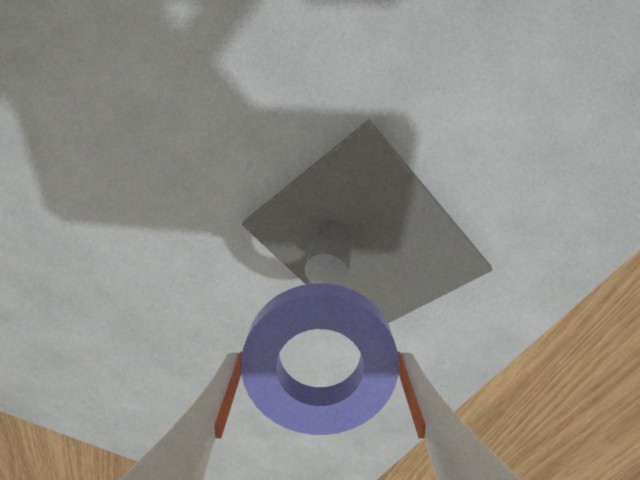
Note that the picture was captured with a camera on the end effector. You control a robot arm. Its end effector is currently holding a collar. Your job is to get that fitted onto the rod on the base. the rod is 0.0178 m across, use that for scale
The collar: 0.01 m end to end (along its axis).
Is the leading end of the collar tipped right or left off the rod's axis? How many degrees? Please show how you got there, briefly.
Leading end at (320, 351)
10 mm back along its center line: (320, 368)
If it were straight, that would be at (315, 376)
The difference has a component of 3.1 px right
At about 3.2 px/mm, that's 3.1 / 3.2 = 1.0 mm
Its back end leans asin(1.0 / 10) = 6° that way, so its leading end points left
Answer: Left, 6 deg

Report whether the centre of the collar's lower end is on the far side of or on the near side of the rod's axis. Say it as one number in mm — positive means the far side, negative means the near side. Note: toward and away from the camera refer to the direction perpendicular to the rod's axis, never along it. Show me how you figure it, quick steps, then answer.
Leading end at (320, 351), rod at (326, 271)
Gap along the axis ≈ 38.3 mm
Pushed straight on, it lands at (334, 279)
Its miss has a component of 5.8 px to the far side
Scale that way ≈ 1.91 px/mm
Offset = 5.8 / 1.91 = 3.0 mm
Answer: 3.0

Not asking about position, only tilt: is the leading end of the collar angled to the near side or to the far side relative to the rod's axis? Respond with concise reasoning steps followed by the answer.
Leading end at (320, 351)
10 mm back along its center line: (320, 368)
If it were straight, that would be at (315, 376)
The difference has a component of 6.8 px to the near side
At about 2.06 px/mm, that's 6.8 / 2.06 = 3.3 mm
Its back end leans asin(3.3 / 10) = 19° that way, so its leading end points to the far side
Answer: Far side

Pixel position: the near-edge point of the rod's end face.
(329, 254)

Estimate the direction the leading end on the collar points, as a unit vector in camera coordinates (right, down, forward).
[0.00, -0.27, 0.96]

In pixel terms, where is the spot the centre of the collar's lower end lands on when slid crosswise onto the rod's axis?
(310, 343)
